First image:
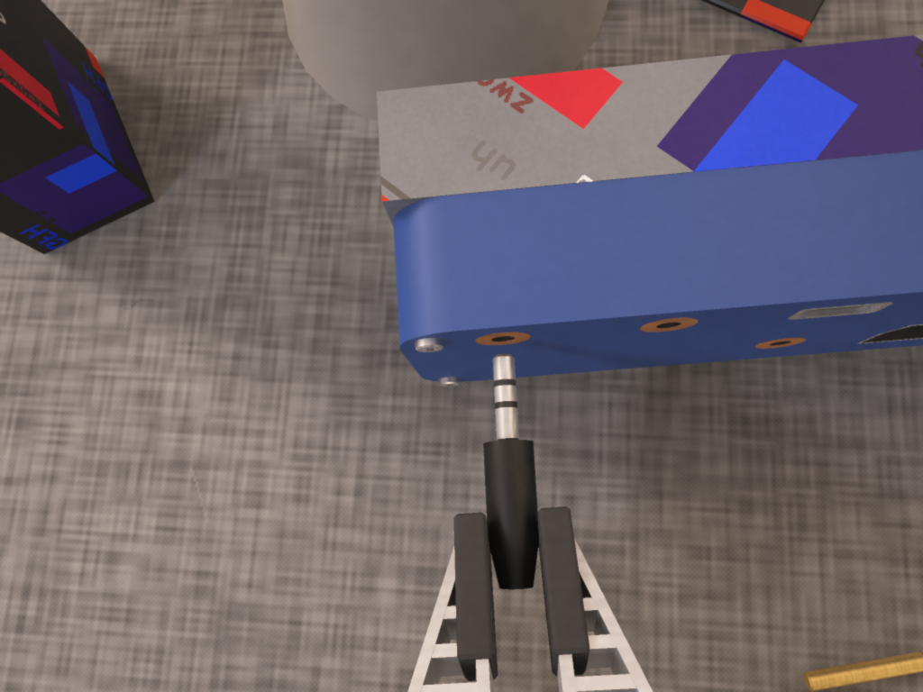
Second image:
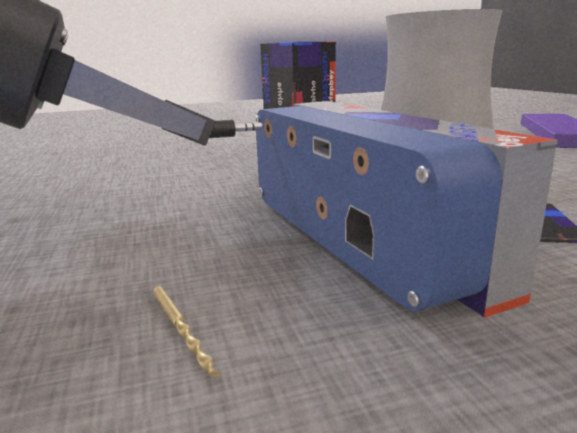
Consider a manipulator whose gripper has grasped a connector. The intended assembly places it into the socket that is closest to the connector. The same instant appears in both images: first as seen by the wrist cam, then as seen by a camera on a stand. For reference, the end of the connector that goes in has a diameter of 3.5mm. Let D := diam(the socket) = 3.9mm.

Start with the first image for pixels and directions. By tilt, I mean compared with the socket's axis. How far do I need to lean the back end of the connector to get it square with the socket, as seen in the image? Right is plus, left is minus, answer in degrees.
2°
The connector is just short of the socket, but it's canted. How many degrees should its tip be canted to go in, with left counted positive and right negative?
+2°
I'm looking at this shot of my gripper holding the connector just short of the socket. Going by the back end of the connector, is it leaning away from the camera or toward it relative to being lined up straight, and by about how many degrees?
Toward the camera, 2°
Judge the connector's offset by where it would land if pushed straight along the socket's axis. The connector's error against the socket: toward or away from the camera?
Toward
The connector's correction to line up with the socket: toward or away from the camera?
Away
